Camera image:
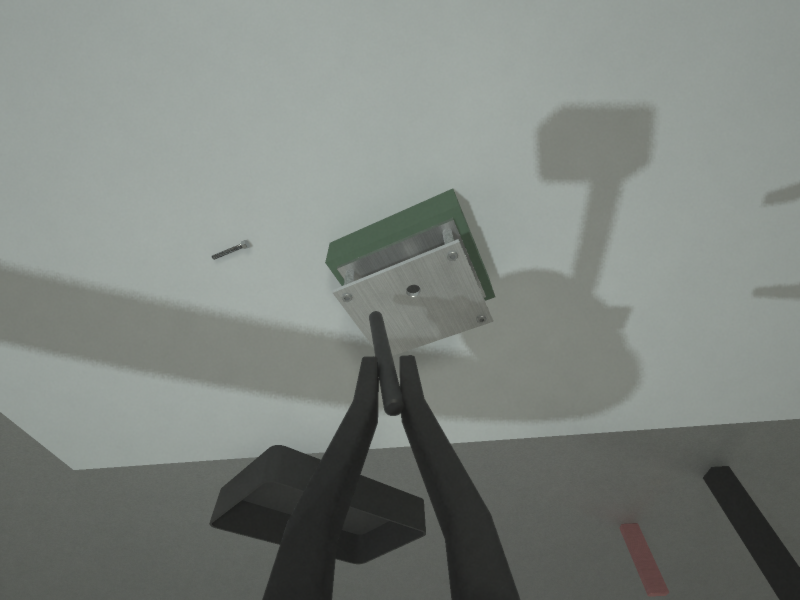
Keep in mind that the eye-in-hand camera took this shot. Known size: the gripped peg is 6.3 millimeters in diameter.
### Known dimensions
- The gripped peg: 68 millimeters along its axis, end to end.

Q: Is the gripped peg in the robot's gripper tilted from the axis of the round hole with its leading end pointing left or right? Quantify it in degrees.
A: left, 7°

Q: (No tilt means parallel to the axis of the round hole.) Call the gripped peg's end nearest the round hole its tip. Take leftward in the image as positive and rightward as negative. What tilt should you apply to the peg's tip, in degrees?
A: -7°

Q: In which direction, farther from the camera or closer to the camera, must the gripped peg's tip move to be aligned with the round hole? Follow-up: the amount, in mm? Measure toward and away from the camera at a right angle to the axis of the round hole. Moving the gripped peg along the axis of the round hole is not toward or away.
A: farther, 4.6 mm

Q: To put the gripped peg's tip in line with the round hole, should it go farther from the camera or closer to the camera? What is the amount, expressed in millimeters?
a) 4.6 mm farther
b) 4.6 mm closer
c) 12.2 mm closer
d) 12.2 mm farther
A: a

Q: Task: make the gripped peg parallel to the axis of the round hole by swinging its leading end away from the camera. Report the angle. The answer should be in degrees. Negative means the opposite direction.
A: -17

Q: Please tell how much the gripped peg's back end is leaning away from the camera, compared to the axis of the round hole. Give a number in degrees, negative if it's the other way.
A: -17

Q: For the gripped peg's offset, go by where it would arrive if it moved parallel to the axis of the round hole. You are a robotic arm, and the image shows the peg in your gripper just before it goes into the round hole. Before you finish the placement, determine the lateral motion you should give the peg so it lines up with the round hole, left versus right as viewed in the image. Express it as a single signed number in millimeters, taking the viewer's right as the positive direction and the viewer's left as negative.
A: +18.7 mm

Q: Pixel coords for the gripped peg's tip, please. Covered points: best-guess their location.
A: x=375, y=316

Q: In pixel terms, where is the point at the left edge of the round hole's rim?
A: x=406, y=290

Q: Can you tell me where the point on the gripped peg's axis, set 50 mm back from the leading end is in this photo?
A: x=387, y=376

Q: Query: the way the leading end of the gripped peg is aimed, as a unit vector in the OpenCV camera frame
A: [-0.14, -0.37, 0.92]

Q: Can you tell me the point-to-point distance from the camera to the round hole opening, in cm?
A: 20.2 cm

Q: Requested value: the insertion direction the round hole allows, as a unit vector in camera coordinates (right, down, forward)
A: [-0.02, -0.63, 0.77]

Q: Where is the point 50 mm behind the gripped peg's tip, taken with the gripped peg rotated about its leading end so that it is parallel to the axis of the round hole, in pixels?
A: x=371, y=409

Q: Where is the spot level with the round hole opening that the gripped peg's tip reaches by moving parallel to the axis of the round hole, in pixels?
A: x=376, y=284

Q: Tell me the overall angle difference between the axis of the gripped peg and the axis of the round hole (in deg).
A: 19°
